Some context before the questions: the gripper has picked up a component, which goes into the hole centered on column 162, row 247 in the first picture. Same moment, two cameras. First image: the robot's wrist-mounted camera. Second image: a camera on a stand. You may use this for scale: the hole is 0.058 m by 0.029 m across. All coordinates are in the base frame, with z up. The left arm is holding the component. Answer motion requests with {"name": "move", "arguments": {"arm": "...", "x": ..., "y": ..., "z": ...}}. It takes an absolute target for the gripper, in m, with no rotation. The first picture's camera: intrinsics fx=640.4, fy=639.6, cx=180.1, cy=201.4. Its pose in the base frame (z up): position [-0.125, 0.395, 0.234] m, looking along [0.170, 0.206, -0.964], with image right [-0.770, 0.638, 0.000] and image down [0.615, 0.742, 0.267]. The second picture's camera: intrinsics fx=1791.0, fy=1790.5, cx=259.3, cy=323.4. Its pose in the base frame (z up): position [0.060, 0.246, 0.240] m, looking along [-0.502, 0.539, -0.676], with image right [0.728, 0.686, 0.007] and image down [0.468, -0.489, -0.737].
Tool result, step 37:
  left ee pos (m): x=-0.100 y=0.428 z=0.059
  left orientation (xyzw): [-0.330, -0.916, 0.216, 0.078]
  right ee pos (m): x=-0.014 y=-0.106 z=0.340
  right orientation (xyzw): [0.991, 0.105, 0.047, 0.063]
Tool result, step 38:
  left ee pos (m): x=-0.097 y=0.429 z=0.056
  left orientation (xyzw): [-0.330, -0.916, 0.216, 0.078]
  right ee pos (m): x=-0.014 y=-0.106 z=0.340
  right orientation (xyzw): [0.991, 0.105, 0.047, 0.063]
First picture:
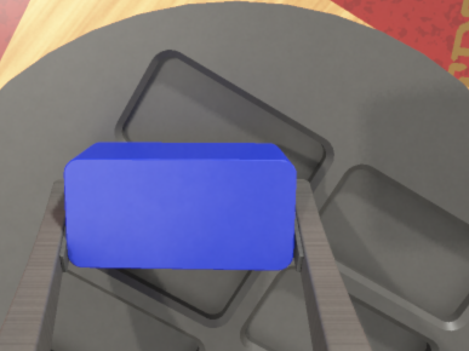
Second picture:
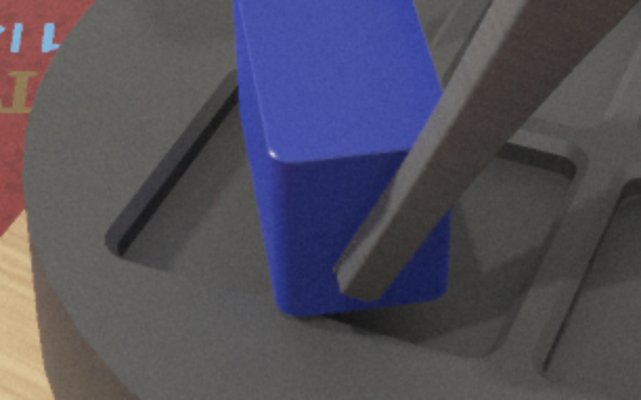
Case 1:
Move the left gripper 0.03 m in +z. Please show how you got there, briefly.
Now at x=-0.097 y=0.429 z=0.056
Move by x=0.000 y=0.000 z=0.030
x: -0.097 + 0.000 = -0.097
y: 0.429 + 0.000 = 0.429
z: 0.056 + 0.030 = 0.086
So: {"name": "move", "arguments": {"arm": "left", "x": -0.097, "y": 0.429, "z": 0.086}}
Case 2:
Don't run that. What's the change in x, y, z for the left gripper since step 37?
x=0.003 y=0.001 z=-0.003
